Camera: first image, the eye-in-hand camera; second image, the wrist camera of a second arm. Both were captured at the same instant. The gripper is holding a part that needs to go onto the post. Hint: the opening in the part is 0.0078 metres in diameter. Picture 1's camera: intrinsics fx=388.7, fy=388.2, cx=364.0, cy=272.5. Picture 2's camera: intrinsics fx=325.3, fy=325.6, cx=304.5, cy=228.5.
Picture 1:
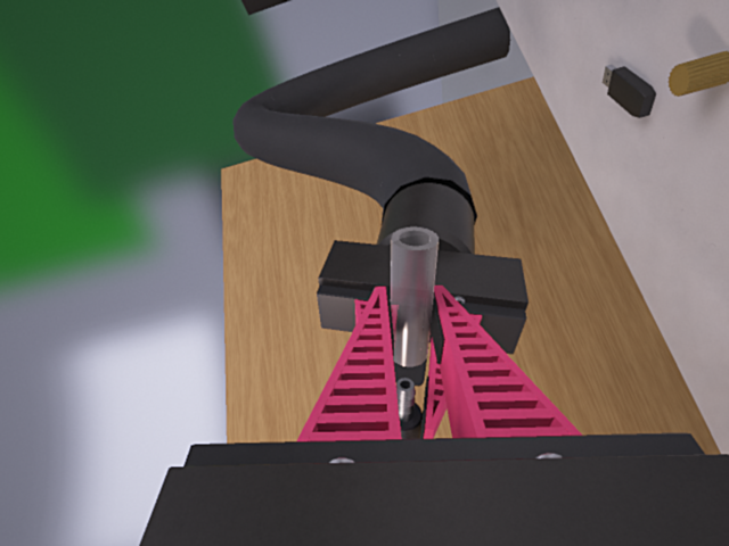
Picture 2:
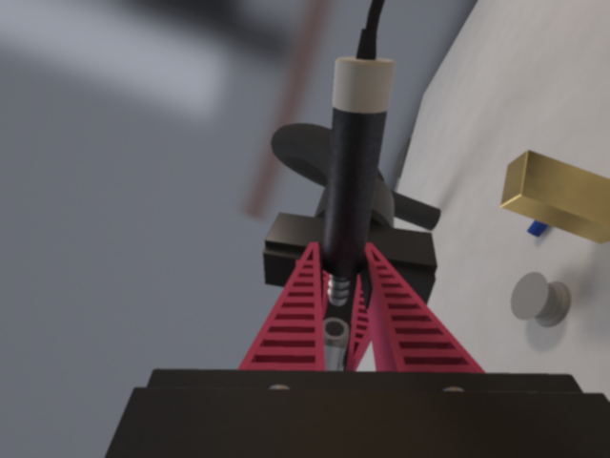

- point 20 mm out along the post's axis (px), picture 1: (408, 341)
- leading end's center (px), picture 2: (334, 328)
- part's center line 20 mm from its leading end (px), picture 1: (411, 301)
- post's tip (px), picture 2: (337, 299)
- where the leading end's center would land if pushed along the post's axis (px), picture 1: (406, 391)
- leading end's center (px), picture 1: (408, 352)
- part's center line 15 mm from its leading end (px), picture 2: (331, 353)
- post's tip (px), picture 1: (405, 384)
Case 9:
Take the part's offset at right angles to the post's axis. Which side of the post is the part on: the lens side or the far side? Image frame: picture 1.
the lens side
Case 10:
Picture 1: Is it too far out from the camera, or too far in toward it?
Too far in toward the camera, 3 mm.
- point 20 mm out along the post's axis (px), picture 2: (333, 337)
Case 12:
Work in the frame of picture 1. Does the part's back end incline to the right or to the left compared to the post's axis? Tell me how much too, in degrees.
0°
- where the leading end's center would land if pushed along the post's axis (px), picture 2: (338, 294)
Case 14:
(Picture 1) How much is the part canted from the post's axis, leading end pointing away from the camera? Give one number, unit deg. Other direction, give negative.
0
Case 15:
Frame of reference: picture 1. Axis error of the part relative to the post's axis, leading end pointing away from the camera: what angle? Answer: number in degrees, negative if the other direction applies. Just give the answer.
0
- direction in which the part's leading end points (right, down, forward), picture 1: [0.03, 0.82, 0.57]
